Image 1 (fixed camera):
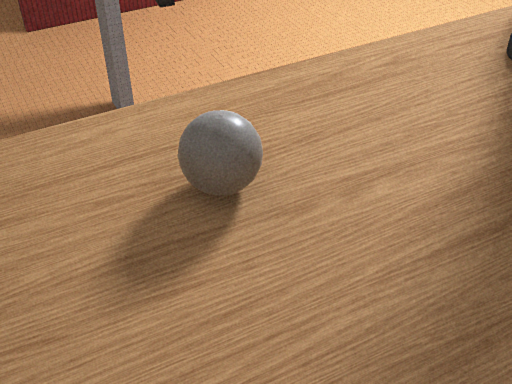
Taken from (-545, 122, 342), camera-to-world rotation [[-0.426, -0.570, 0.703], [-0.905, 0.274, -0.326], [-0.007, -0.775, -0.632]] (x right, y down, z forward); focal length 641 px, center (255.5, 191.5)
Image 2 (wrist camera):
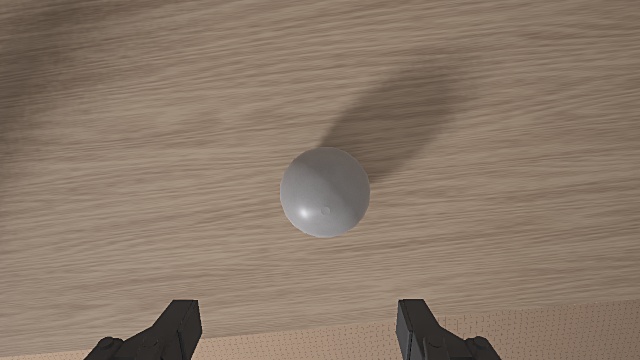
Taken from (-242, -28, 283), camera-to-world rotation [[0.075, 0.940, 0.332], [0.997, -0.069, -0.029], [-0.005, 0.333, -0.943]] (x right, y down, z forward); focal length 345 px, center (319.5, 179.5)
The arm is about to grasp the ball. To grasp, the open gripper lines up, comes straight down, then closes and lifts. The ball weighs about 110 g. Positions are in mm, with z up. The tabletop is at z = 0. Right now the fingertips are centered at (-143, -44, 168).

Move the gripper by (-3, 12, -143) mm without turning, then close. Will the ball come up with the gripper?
Yes

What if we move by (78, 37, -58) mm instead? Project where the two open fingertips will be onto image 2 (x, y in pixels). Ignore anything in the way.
(309, 346) and (435, 346)

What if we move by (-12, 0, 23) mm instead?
(171, 334) and (410, 333)

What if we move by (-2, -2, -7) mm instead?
(200, 300) and (387, 300)

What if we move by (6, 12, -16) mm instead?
(240, 299) and (416, 299)

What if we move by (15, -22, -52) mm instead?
(198, 274) and (340, 274)
